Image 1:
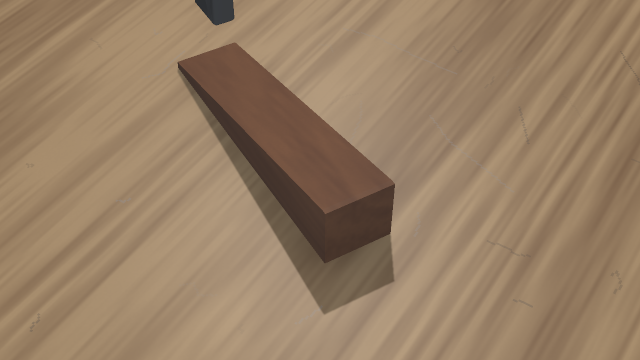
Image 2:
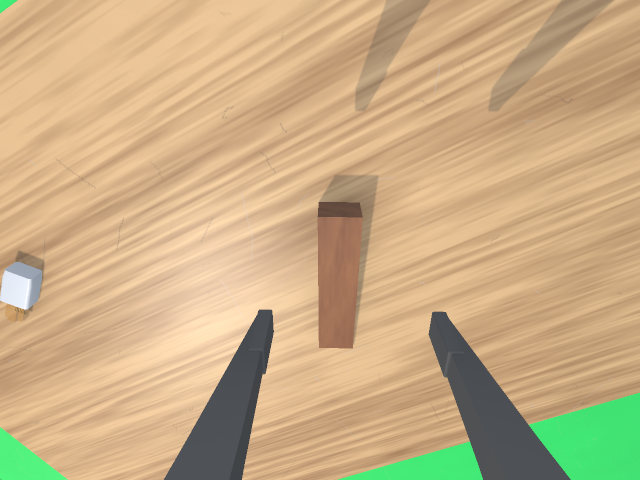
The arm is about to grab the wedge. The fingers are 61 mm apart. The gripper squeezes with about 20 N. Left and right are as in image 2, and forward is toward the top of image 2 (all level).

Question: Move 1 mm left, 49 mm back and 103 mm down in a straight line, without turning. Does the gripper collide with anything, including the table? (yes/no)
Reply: yes
